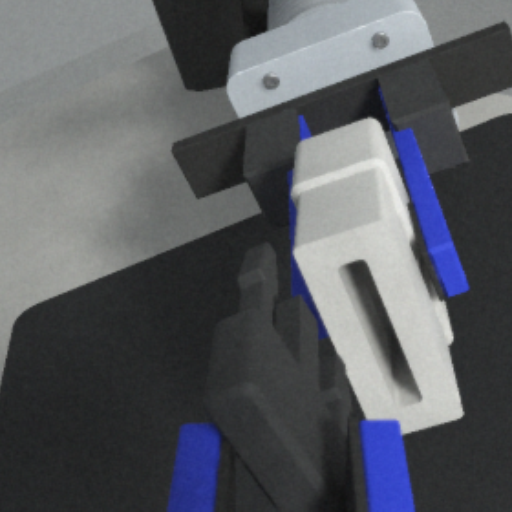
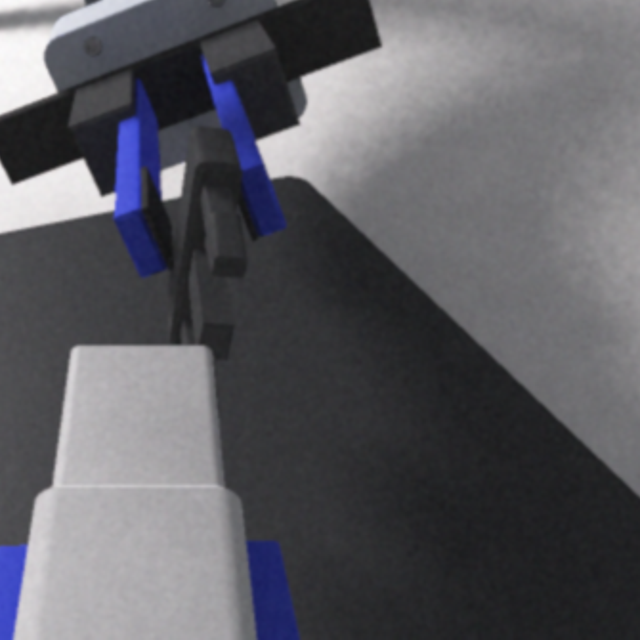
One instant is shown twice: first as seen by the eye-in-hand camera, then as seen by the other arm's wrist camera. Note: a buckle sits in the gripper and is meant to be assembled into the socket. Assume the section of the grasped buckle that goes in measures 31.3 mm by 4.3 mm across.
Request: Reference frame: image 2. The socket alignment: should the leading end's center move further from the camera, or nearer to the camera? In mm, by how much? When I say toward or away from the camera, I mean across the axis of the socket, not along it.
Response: Further, 14.8 mm
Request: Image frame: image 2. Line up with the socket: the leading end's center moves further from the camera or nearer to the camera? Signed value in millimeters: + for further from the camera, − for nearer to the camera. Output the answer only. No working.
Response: 14.8
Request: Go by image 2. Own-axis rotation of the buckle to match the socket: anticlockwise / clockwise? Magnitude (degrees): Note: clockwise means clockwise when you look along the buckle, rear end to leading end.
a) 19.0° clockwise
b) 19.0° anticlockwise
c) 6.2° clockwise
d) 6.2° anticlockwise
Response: c
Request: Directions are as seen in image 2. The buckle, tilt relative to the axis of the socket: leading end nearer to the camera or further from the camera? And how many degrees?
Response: Nearer, 3.0°
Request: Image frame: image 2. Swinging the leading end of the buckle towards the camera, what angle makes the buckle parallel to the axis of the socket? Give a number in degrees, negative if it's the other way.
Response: -3.0
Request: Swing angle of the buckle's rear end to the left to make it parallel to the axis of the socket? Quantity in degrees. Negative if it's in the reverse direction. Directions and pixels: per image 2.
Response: -1.3
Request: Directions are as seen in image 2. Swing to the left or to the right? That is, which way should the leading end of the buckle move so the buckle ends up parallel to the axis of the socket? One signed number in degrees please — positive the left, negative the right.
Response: 1.3
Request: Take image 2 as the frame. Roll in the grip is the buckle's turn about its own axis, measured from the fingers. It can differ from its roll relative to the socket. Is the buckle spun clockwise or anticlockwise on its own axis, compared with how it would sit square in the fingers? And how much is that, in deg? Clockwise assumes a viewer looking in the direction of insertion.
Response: Anticlockwise, 27.5°
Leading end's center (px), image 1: x=297, y=311
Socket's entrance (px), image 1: x=381, y=336
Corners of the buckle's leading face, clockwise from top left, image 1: x=244, y=251, x=268, y=241, x=346, y=366, x=324, y=375
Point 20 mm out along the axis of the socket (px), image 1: x=389, y=421
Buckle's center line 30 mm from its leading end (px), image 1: x=295, y=466
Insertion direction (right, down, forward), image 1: [0.03, -0.31, 0.95]
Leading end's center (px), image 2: x=215, y=344
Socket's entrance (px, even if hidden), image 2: x=142, y=468
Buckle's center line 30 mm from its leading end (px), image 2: x=199, y=230
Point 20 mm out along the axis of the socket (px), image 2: x=144, y=364
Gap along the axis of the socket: 7.9 mm
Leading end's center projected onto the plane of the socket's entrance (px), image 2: x=219, y=387
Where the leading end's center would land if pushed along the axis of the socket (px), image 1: x=299, y=283
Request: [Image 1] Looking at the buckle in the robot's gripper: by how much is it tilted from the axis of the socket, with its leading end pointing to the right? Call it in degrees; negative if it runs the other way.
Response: -2.1
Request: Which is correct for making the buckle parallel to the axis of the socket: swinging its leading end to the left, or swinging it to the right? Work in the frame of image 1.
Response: Right
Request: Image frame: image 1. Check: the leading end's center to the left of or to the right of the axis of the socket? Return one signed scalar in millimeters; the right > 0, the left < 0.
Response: -14.4
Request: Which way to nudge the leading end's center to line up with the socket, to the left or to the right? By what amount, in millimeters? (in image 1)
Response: Right, 14.4 mm
